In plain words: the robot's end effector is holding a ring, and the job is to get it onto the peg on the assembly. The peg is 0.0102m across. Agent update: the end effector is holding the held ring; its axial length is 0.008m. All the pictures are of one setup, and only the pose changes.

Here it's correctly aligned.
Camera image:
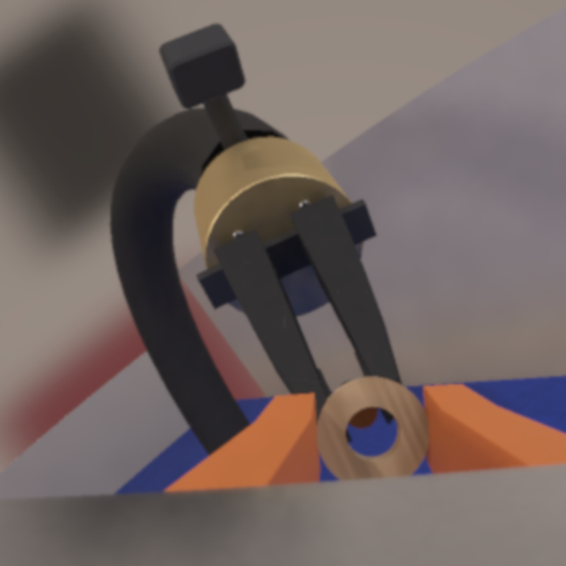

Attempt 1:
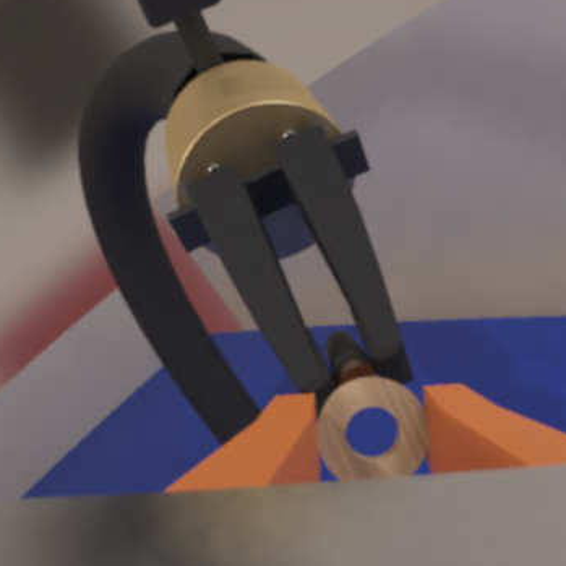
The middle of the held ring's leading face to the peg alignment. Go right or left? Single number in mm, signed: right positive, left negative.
-0.6
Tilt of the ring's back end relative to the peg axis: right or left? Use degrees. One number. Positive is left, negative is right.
1.8
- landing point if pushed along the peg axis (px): (362, 410)
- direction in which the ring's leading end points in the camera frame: [-0.03, -0.09, 1.00]

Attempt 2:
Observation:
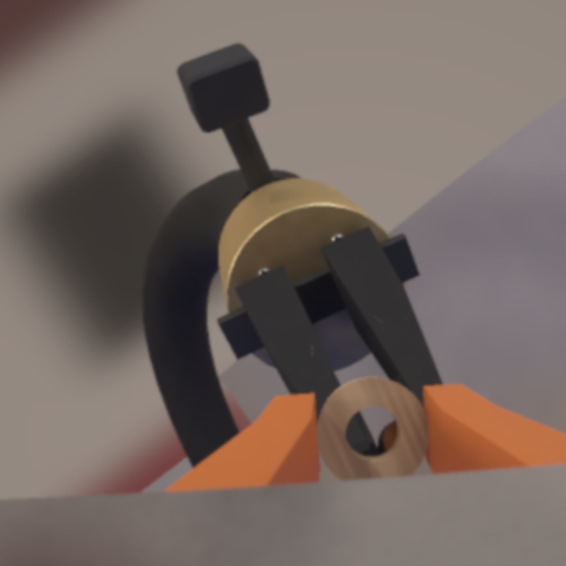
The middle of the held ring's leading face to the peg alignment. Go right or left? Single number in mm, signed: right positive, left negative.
7.9
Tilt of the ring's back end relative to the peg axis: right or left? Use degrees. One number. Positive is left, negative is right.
-3.9
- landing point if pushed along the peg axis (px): (372, 434)
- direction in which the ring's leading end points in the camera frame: [-0.03, -0.09, 1.00]

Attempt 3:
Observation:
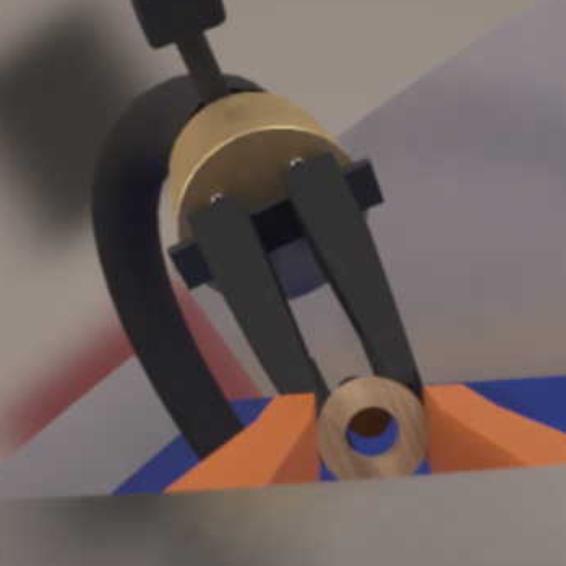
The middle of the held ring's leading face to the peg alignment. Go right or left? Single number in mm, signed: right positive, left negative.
-0.5
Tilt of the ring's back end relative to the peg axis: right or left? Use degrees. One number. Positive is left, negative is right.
0.0
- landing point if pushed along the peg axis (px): (371, 430)
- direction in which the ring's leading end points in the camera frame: [-0.03, -0.09, 1.00]

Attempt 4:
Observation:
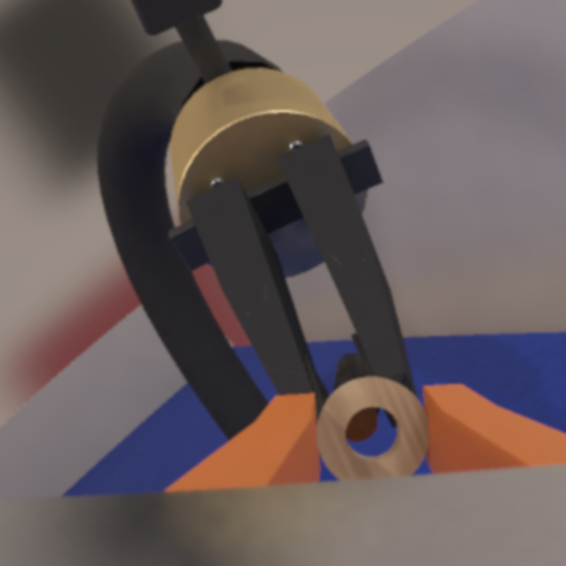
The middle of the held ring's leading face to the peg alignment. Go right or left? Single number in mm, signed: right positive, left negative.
-3.1
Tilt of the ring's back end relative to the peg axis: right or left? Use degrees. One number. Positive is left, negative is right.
-1.1
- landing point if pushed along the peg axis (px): (369, 423)
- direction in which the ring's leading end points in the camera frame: [-0.03, -0.09, 1.00]

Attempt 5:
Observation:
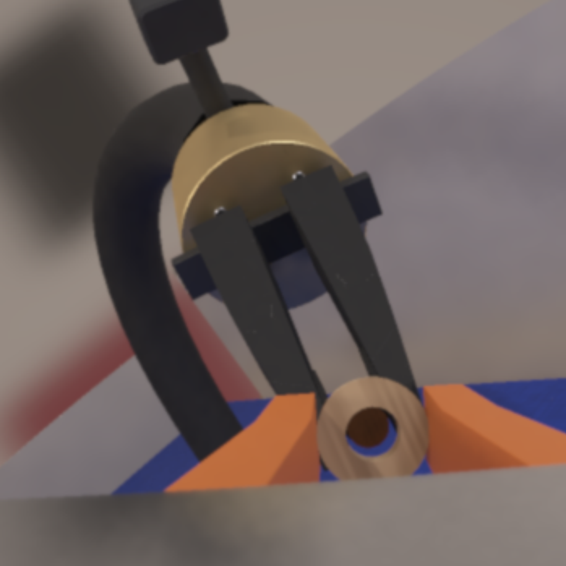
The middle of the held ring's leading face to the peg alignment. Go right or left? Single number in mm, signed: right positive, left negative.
-0.2
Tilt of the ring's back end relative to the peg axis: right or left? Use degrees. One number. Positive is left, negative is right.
0.2
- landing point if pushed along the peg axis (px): (369, 427)
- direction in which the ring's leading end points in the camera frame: [-0.03, -0.09, 1.00]

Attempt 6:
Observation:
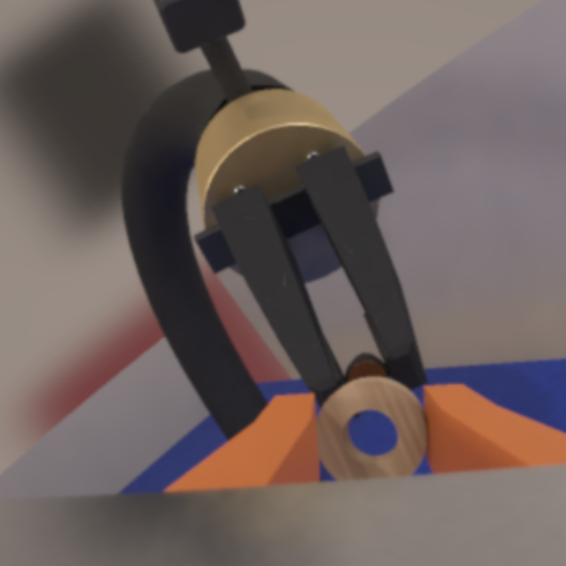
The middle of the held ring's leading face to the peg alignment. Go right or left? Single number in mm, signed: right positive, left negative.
-1.4
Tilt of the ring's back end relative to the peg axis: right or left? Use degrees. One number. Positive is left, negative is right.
7.7
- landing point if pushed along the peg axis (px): (373, 418)
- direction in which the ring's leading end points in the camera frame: [0.15, -0.18, 0.97]

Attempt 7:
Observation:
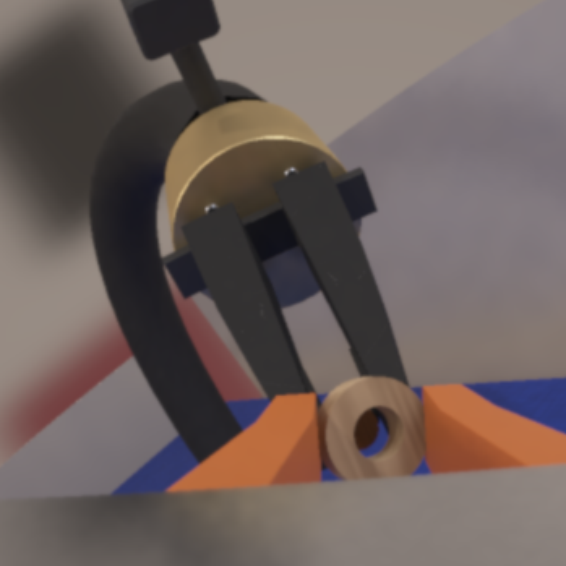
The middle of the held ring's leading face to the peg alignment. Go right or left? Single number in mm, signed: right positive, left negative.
-1.7
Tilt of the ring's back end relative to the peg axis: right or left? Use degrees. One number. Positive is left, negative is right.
-20.2
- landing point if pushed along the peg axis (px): (364, 429)
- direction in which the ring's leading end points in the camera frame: [-0.37, -0.06, 0.93]
